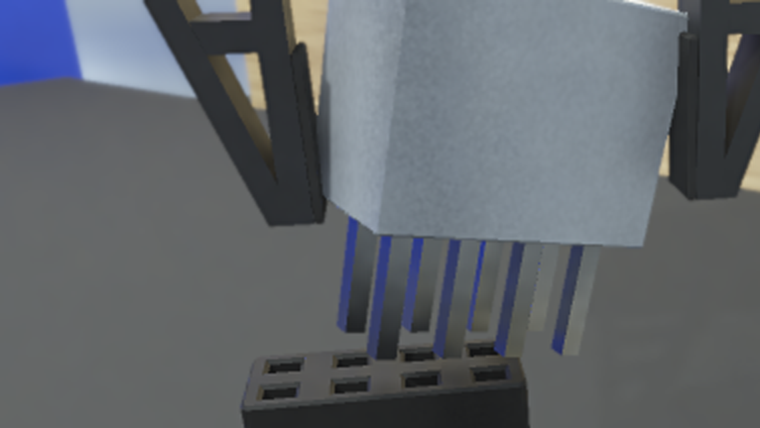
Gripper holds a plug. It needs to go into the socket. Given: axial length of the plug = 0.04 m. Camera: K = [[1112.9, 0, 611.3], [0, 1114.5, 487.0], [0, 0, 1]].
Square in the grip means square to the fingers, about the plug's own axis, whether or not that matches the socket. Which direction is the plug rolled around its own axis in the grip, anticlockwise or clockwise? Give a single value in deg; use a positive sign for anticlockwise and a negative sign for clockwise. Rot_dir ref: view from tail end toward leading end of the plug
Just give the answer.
25
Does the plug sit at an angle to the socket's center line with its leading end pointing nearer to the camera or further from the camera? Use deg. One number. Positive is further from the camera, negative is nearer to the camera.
0
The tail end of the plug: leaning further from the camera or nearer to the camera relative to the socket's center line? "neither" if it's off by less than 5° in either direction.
neither
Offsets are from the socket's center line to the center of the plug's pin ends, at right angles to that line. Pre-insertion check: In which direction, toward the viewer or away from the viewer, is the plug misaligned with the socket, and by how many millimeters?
Toward the viewer, 1.9 mm
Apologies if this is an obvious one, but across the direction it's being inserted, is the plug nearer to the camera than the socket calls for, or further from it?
nearer
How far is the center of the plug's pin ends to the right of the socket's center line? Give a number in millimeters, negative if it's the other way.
9.0
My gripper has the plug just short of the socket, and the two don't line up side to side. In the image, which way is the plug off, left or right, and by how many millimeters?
Right, 9.0 mm
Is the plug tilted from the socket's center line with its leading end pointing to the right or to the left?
left
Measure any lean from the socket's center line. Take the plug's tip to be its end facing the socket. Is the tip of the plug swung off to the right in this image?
No.
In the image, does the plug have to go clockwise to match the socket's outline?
Yes.
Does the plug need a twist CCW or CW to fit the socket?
It needs a 25° twist CW.
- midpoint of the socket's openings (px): (385, 369)
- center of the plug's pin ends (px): (461, 341)
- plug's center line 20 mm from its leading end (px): (489, 168)
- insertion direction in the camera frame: [0.02, 0.88, 0.47]
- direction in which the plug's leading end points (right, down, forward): [-0.21, 0.88, 0.42]
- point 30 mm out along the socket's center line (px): (353, 103)
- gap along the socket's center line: 3.4 mm
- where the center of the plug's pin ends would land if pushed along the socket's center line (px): (463, 368)
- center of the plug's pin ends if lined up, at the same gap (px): (382, 341)
